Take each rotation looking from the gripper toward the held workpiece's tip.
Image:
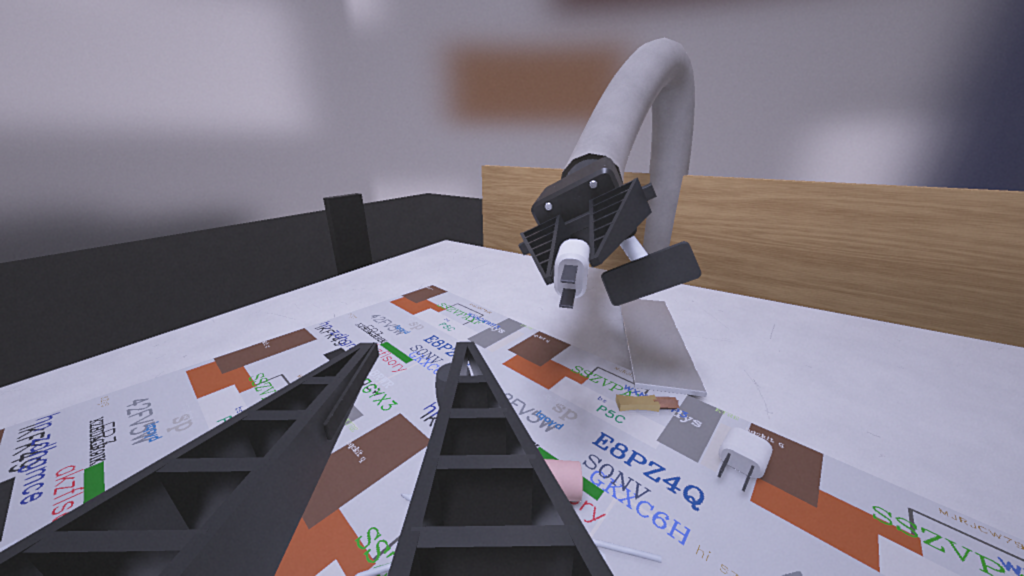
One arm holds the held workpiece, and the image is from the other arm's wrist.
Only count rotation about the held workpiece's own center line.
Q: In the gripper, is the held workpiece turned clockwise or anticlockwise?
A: Anticlockwise

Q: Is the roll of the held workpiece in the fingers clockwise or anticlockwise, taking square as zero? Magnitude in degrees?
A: Anticlockwise, 29 degrees
